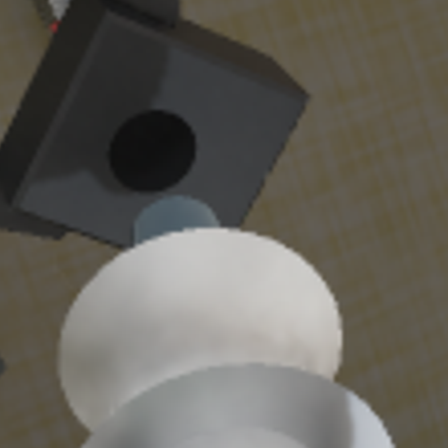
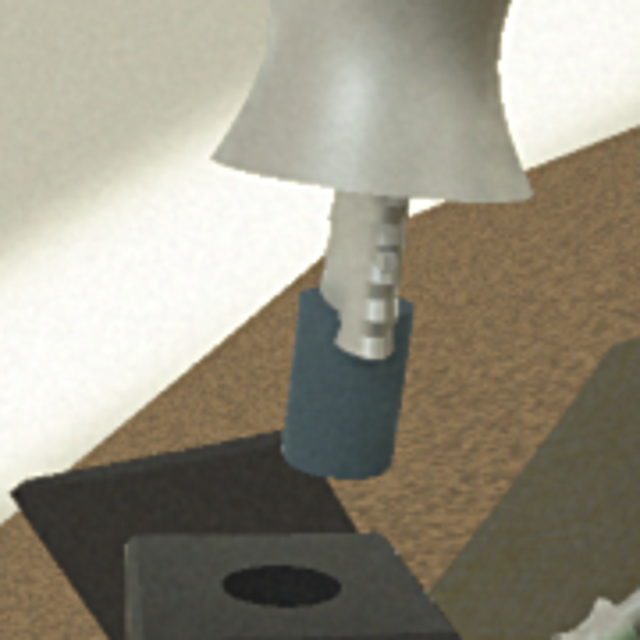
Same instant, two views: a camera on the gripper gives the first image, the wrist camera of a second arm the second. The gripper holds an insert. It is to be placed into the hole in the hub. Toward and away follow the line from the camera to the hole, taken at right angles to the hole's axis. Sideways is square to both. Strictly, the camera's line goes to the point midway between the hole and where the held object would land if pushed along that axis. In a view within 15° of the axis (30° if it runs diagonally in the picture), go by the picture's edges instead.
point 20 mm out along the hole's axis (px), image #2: (289, 384)
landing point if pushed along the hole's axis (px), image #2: (330, 574)
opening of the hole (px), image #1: (152, 152)
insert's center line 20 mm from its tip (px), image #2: (362, 259)
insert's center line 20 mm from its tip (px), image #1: (193, 316)
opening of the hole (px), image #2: (281, 585)
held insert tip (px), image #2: (336, 459)
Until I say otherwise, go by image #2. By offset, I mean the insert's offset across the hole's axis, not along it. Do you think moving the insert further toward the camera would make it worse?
No
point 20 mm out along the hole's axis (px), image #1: (193, 219)
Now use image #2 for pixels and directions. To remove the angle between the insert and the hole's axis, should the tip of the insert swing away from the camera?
no
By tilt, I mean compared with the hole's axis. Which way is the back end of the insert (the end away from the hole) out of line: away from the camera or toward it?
Toward it
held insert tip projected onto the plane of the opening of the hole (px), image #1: (152, 193)
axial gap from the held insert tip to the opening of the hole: 12.0 mm
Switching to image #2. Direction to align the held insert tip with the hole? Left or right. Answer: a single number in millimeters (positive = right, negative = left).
-4.7
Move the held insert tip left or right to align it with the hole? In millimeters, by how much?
4.7 mm left
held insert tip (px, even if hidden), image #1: (175, 234)
